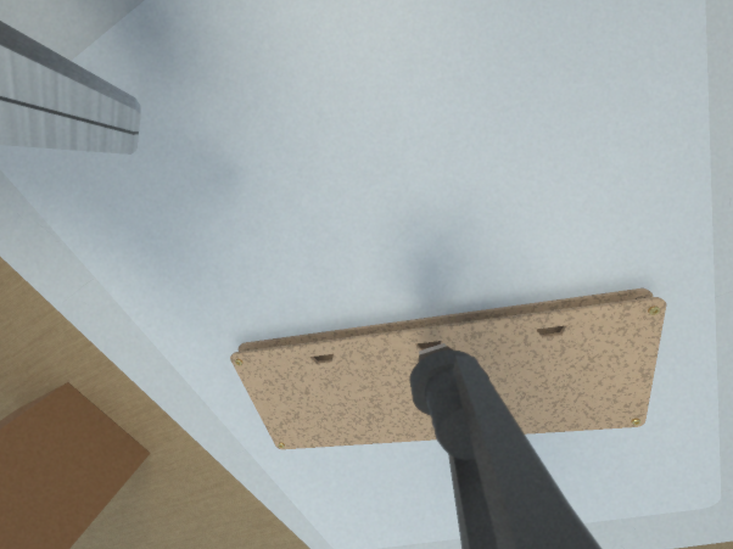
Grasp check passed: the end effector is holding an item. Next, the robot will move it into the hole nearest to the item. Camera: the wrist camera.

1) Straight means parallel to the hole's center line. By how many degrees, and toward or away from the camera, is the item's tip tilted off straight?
21 degrees, away from the camera.
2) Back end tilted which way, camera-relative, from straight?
Toward the camera.
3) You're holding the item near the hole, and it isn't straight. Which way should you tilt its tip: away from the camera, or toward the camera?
toward
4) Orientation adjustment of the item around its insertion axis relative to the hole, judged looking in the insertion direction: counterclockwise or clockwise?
clockwise
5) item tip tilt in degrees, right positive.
-6
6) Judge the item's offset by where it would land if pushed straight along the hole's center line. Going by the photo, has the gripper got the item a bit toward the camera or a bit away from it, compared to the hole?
A bit toward the camera, 2 mm.
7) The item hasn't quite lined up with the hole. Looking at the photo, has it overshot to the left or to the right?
It has overshot to the right.
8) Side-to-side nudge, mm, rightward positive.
-1 mm
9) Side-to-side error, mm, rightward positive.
1 mm
